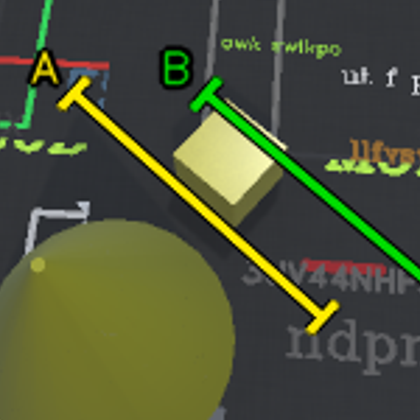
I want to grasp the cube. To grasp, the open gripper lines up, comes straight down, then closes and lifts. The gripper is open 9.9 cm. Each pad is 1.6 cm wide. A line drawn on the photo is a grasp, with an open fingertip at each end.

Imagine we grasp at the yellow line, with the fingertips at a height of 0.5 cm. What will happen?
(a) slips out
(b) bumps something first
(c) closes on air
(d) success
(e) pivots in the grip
d
